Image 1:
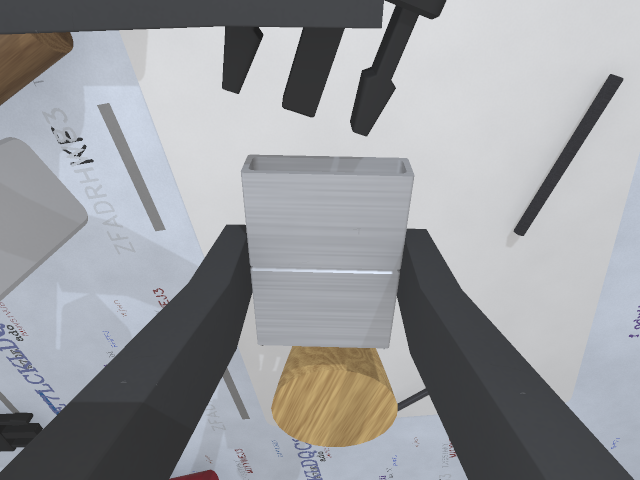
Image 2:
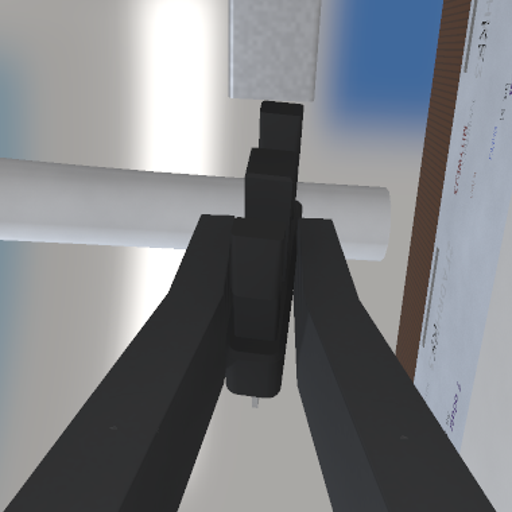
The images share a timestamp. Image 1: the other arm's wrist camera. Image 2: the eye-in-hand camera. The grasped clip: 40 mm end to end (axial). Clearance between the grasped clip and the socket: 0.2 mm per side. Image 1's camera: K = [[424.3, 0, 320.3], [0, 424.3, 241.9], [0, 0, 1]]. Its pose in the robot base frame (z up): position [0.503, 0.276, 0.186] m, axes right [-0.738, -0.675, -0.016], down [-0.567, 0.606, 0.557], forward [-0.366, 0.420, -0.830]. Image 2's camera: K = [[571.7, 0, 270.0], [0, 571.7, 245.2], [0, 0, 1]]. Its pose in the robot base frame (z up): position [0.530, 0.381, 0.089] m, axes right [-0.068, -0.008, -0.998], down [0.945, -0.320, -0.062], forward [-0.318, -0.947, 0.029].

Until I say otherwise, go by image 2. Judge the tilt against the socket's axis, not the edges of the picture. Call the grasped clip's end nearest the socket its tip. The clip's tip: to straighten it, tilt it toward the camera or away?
Away, by 19°.
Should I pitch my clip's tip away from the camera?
Yes.
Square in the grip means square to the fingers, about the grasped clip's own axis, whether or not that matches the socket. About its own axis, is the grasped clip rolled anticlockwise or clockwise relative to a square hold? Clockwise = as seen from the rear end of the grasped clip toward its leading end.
anticlockwise
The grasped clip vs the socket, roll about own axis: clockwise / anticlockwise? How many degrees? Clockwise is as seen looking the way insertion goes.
anticlockwise, 4 degrees
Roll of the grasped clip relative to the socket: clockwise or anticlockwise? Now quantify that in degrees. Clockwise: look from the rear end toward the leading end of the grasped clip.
anticlockwise, 4 degrees
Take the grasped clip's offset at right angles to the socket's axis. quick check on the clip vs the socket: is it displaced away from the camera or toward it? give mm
toward the camera, 7 mm
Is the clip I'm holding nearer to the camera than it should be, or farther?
It's nearer than it should be.
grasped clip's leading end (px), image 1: [297, 108]
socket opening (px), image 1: [327, 164]
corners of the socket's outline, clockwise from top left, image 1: [253, 156], [402, 160], [407, 173], [247, 170]
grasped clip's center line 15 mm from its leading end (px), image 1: [320, 37]
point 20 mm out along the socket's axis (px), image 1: [329, 76]
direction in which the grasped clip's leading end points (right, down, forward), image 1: [-0.33, 0.77, 0.54]
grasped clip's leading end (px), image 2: [271, 161]
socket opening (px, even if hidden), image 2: [277, 65]
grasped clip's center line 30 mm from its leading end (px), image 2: [266, 281]
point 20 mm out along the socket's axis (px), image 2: [272, 184]
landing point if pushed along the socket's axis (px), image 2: [274, 75]
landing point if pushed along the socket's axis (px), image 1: [298, 164]
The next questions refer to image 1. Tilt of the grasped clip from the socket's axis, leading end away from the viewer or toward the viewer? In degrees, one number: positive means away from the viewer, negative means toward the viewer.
+1
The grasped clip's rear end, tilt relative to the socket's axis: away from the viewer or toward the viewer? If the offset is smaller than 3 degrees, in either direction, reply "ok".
ok
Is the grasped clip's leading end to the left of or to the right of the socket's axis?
left
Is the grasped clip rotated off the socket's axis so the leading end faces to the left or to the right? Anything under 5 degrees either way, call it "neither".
left
